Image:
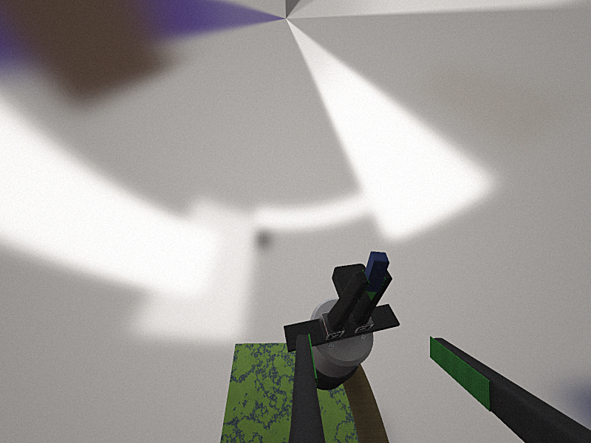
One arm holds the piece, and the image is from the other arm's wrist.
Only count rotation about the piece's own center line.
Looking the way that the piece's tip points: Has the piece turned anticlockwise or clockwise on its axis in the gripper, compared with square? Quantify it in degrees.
anticlockwise, 20 deg
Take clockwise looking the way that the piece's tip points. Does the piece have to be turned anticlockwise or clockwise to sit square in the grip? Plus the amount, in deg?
clockwise, 20 deg
